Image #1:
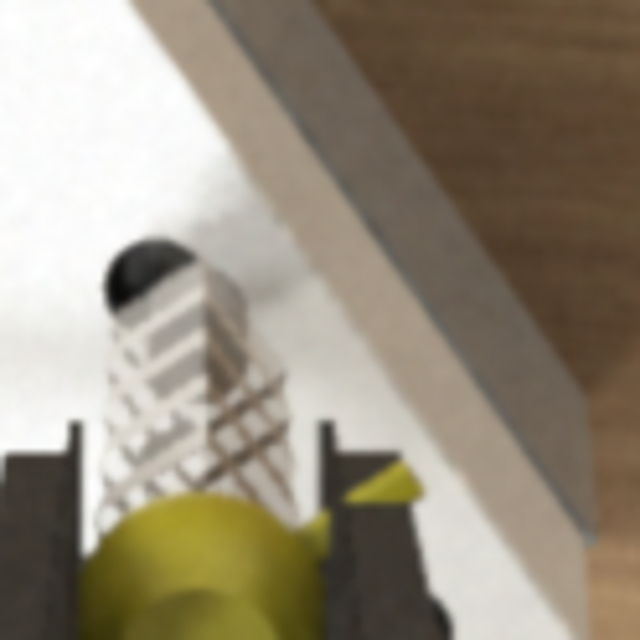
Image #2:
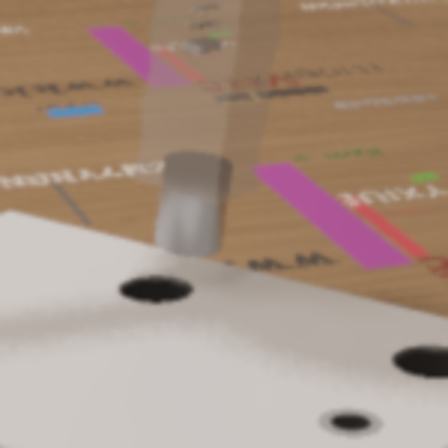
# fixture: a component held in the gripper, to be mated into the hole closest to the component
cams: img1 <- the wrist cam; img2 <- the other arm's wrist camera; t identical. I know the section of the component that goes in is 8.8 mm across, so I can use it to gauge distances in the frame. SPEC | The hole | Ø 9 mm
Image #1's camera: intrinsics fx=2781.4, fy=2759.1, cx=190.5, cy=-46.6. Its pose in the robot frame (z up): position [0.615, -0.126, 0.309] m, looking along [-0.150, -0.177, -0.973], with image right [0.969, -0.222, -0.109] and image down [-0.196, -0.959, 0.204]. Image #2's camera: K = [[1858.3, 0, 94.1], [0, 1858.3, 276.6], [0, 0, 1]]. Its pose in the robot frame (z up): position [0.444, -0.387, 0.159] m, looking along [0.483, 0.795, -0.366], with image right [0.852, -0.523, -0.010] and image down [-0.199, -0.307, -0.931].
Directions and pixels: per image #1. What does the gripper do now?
Swing the component's tail end 6 degrees left, pivoting on its leading end. Move the component 4.2 mm left and 1.5 mm away from the camera. Then slide it straight in.

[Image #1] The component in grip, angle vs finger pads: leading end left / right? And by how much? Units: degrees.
0 degrees
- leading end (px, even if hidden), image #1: (198, 310)
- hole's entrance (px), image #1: (156, 289)
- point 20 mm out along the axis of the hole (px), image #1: (127, 365)
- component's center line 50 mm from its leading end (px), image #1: (199, 557)
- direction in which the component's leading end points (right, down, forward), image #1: [0.00, -0.23, 0.97]
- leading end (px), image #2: (188, 245)
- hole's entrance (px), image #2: (155, 289)
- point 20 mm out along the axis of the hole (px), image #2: (156, 142)
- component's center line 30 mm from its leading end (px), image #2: (216, 19)
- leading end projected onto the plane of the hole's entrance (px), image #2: (187, 284)
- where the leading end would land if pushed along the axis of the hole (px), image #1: (204, 290)

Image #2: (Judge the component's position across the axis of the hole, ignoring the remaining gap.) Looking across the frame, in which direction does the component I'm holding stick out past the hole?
To the right.

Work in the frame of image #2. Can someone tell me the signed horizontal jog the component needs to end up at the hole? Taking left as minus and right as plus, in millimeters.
-4.1 mm
